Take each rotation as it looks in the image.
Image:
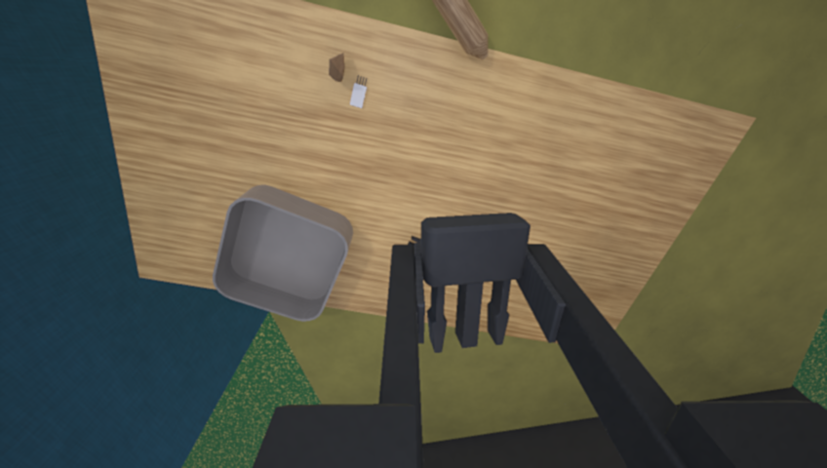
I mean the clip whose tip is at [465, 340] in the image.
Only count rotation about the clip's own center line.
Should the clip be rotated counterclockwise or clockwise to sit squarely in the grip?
Clockwise

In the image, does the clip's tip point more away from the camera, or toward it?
Away

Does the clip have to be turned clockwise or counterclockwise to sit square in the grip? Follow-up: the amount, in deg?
Clockwise, 9.4°
